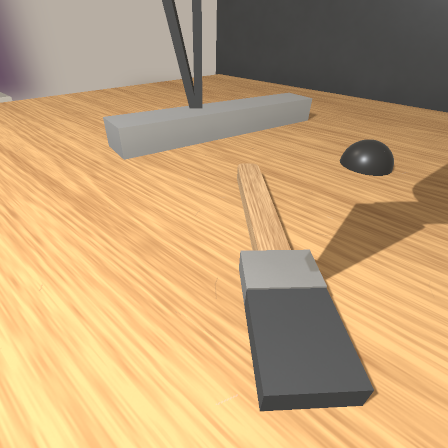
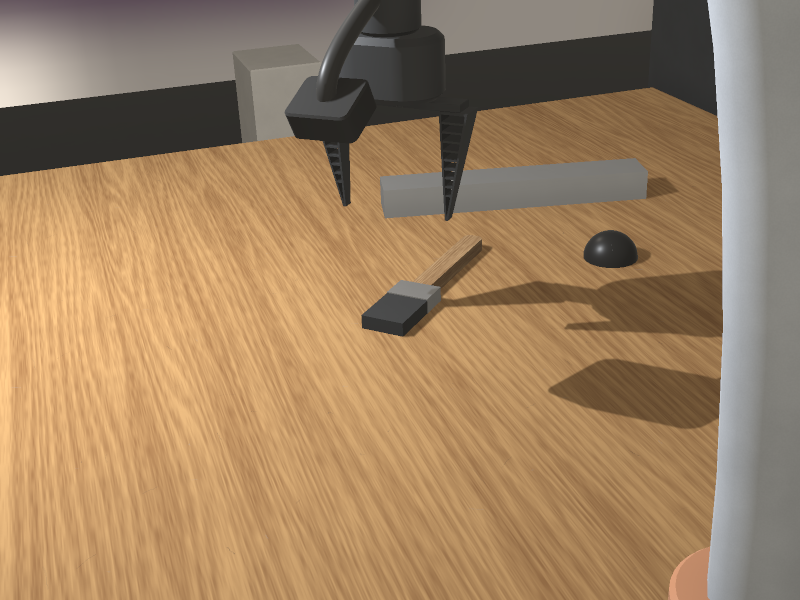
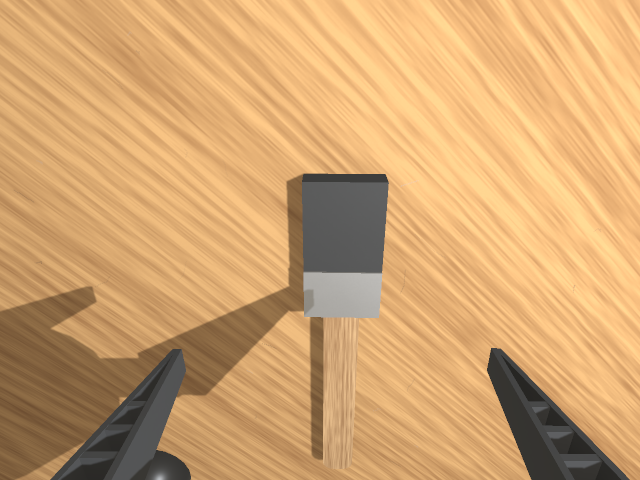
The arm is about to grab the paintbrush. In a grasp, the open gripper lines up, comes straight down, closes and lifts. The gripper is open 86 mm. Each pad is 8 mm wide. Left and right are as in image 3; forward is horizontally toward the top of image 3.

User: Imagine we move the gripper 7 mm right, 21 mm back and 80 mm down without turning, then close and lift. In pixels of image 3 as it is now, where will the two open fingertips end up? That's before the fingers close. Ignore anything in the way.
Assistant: (257, 277) and (439, 275)

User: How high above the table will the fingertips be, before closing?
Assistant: 16 mm

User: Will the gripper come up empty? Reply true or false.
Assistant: true
